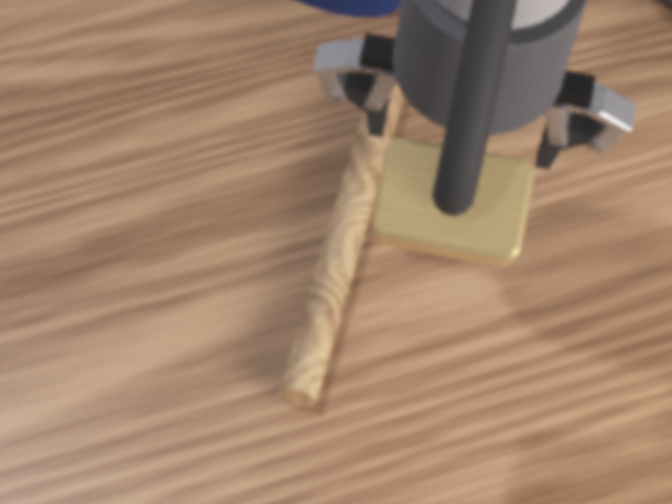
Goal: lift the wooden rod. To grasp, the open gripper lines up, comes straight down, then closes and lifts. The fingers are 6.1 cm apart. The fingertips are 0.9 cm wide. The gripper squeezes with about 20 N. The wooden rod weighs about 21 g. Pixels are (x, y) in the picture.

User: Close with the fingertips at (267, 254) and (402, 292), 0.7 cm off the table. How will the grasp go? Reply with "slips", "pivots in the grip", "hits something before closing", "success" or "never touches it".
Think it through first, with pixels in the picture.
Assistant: Way in: clear.
The fingers overlap it by 0.9 cm from their tips.
Width at the pads: 1.6 cm
Once gripped, the pads press on it head-on.
Weight: about 21 g
Center of mass: (346, 231), 2.1 cm horizontally from the middle of where it's gripped
The pads can hold that.
Answer: success
